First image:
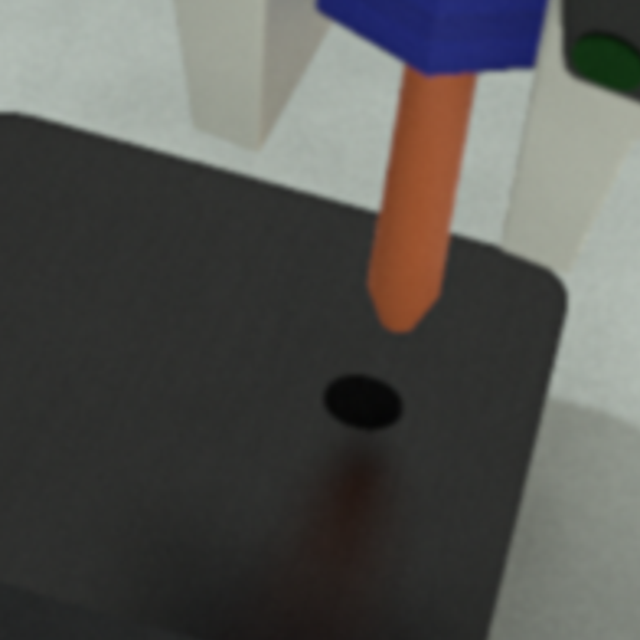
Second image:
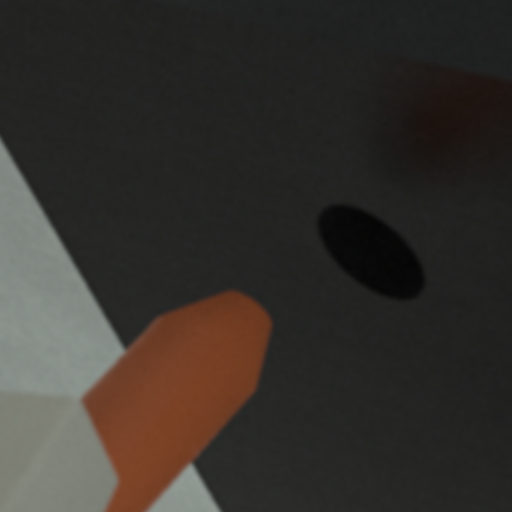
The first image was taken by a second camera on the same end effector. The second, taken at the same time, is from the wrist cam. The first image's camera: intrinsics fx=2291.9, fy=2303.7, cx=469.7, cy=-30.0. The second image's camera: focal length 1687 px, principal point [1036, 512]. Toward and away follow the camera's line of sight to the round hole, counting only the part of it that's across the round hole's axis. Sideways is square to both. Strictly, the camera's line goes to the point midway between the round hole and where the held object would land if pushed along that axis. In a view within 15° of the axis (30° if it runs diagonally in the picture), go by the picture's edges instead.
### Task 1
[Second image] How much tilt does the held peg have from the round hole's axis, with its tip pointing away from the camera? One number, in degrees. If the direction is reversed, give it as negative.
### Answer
-2
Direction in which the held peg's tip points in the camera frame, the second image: [0.36, -0.74, 0.57]
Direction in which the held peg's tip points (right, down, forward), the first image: [-0.15, 0.86, 0.49]
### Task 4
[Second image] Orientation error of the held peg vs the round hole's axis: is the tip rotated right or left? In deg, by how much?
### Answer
Left, 2 deg
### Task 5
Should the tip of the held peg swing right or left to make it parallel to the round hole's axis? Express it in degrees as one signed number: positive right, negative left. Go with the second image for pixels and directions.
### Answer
2
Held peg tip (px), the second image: [247, 311]
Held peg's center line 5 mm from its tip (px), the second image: [181, 382]
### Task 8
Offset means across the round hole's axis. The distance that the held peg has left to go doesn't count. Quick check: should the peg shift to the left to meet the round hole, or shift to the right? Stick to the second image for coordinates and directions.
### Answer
It should shift to the right.
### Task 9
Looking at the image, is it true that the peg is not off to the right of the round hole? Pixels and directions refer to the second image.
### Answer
Yes
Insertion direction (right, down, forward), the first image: [-0.20, 0.85, 0.50]
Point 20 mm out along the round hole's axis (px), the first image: [412, 187]
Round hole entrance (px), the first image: [363, 402]
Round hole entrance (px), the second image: [371, 253]
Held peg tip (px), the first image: [397, 320]
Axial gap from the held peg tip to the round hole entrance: 7 mm
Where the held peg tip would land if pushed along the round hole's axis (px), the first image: [381, 387]
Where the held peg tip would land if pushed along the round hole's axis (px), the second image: [328, 229]
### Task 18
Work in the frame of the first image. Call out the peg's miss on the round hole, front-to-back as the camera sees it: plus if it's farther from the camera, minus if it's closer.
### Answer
+2 mm
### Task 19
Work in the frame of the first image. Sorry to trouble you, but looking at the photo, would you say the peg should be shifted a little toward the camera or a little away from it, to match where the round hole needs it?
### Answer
toward
